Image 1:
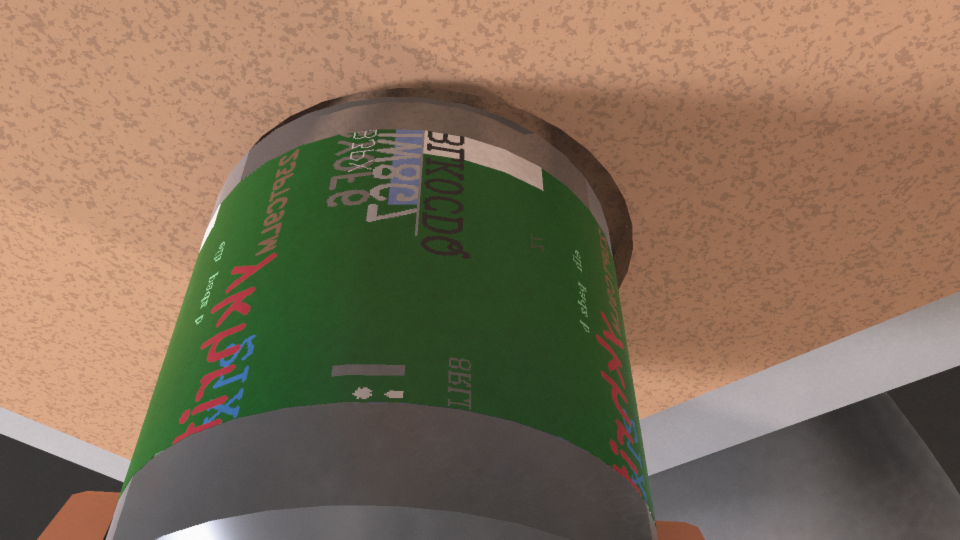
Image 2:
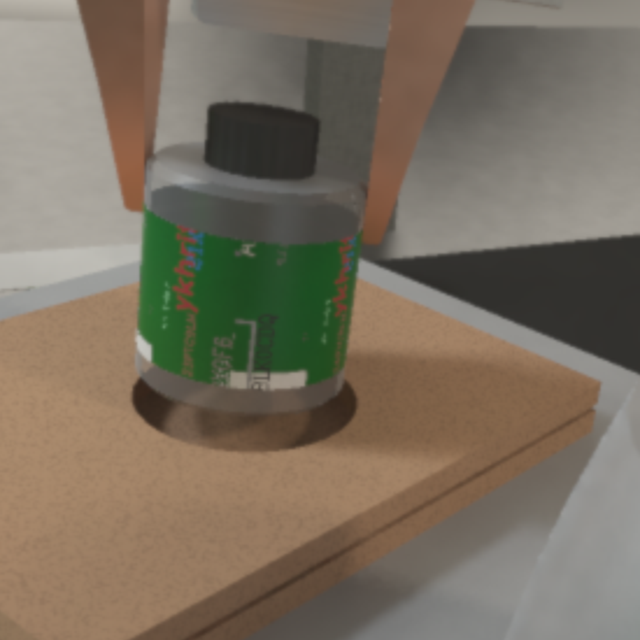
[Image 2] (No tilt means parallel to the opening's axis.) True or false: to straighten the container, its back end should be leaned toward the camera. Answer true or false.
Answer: true
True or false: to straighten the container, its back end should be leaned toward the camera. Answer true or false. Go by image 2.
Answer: true
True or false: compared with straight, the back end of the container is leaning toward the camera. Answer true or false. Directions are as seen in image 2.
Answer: false
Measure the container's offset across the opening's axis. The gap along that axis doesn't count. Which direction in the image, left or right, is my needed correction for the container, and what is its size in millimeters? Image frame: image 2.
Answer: Right, 2 mm
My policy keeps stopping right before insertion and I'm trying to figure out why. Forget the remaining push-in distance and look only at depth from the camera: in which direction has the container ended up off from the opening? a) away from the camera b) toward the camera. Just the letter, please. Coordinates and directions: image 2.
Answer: a
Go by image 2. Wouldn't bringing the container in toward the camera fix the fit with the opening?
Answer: Yes
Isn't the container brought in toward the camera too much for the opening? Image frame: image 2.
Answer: No
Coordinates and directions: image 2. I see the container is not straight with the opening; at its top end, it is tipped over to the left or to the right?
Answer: It is tipped to the right.
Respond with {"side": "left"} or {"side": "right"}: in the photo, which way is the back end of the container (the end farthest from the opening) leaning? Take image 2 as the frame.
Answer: {"side": "right"}
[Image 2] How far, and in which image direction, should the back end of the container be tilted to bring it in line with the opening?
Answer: 3° to the left
